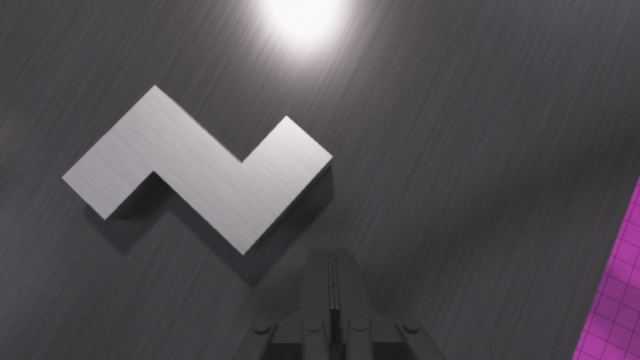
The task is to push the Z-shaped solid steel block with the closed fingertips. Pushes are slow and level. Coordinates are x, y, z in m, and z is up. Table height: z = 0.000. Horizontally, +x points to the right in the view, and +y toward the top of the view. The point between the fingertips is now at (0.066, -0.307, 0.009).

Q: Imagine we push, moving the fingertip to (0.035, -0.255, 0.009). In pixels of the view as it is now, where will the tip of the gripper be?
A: (262, 152)

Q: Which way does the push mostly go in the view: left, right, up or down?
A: up

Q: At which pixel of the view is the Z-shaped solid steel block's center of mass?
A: (204, 170)

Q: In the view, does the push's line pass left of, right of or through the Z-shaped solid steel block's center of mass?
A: Right of it

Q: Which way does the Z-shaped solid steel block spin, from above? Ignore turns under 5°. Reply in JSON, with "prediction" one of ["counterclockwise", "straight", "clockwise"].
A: {"prediction": "counterclockwise"}

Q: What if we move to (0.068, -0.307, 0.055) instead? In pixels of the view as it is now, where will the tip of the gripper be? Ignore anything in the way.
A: (343, 296)

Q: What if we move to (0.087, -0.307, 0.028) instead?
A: (388, 278)

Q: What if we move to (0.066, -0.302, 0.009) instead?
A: (331, 259)

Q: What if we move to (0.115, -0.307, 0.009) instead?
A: (445, 270)
